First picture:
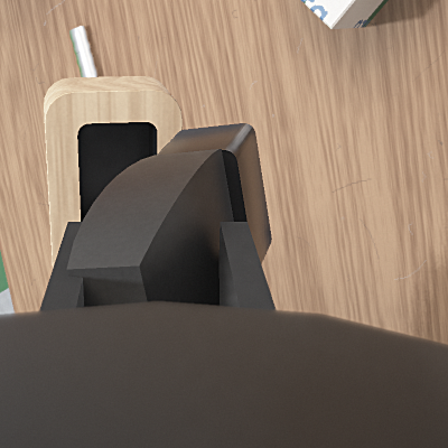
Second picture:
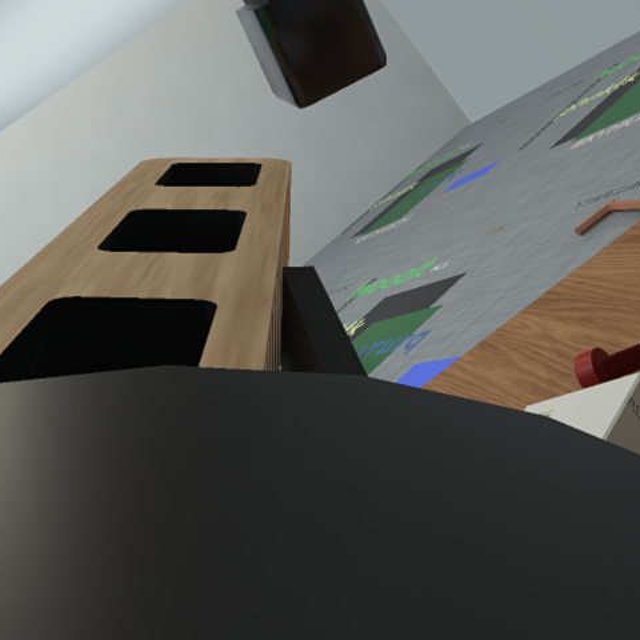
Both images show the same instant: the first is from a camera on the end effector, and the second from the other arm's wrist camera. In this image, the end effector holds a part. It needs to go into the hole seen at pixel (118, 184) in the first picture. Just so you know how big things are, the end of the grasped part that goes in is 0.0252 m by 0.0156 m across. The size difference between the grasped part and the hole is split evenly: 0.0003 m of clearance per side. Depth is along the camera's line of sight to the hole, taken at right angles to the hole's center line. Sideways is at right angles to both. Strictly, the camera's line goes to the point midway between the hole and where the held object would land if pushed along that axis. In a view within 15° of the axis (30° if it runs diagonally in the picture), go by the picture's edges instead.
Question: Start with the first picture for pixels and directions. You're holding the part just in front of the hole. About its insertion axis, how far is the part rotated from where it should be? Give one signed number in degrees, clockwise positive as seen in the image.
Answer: -11°

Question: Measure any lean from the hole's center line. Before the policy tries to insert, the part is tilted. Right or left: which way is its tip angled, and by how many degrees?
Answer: Right, 25 degrees

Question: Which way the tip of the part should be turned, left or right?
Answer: It should be turned to the left.

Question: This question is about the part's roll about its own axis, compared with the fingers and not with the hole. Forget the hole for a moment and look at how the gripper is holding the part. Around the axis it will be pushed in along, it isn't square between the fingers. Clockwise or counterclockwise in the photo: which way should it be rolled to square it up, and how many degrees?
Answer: clockwise, 12 degrees

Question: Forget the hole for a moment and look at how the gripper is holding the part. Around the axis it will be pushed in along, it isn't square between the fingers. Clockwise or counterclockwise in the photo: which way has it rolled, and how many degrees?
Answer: counterclockwise, 12 degrees

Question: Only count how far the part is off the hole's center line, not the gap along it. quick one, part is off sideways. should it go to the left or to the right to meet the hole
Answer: to the left

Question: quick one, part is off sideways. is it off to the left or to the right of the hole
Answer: to the right
